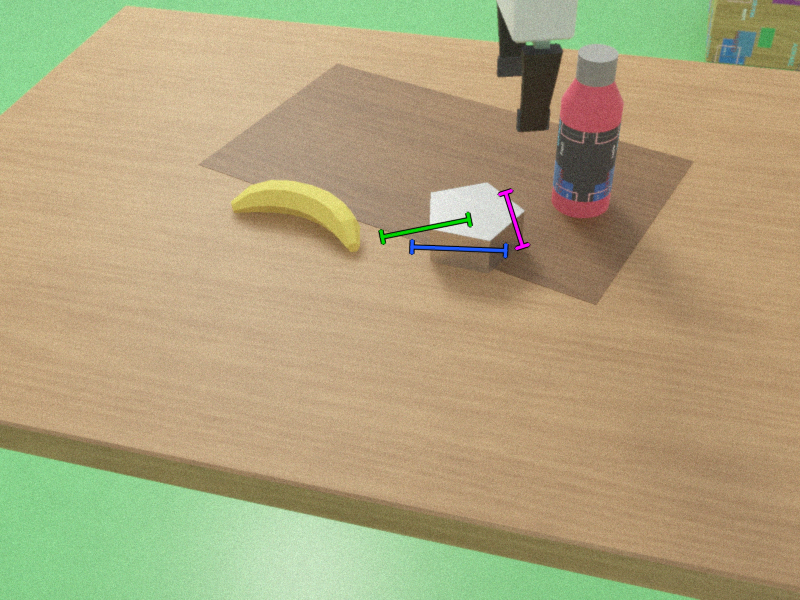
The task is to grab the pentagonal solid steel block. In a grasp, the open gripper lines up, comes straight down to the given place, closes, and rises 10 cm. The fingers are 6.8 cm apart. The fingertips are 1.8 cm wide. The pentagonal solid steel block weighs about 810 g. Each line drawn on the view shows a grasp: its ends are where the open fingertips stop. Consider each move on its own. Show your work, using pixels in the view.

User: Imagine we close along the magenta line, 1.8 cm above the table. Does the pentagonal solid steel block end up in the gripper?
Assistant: Open fingertips: (505, 192) and (522, 246)
Way in: clear.
The fingers overlap it by 1.2 cm from their tips.
They meet a corner or a slope.
That's too steep for friction to hold.
Answer: No.

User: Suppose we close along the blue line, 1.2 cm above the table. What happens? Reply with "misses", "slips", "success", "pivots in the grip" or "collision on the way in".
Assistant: Open fingertips: (412, 246) and (505, 250)
Way in: a finger hits the pentagonal solid steel block at (508, 222).
Answer: collision on the way in
